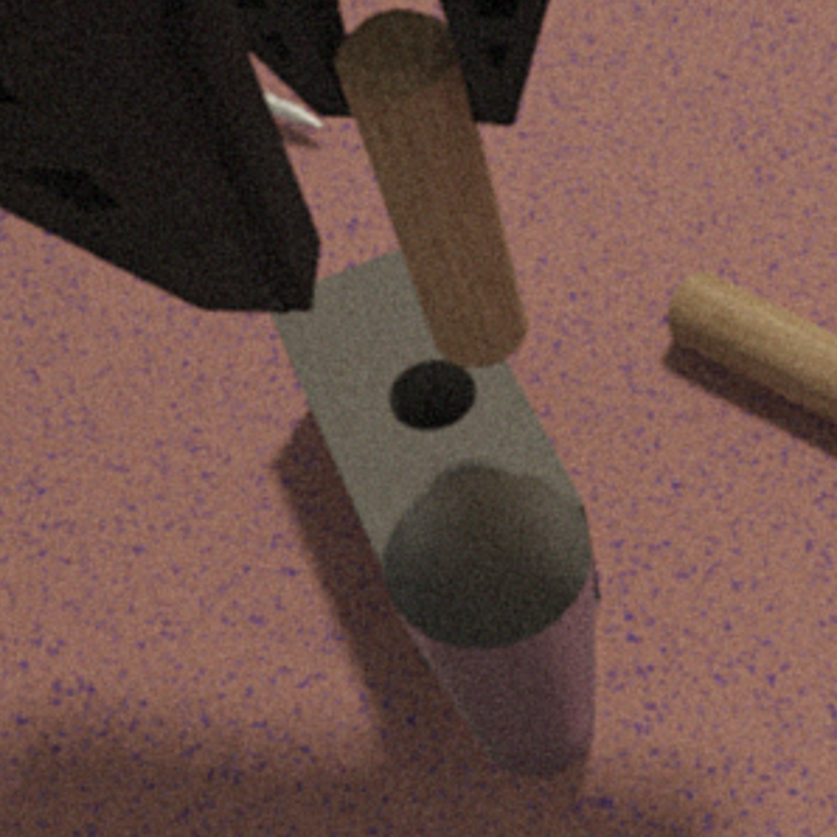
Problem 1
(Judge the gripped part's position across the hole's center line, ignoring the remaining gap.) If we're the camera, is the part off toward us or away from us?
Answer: toward us
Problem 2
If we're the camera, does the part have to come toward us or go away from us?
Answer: away from us
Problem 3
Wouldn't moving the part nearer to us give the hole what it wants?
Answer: No
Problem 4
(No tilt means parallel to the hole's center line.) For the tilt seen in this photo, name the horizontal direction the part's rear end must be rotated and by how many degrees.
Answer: Right, 2.2°
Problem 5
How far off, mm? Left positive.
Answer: -10.4 mm
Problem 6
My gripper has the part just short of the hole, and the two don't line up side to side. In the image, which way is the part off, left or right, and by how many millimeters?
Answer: Right, 10.4 mm
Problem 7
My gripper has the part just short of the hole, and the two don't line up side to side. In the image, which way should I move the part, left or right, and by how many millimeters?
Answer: Left, 10.4 mm
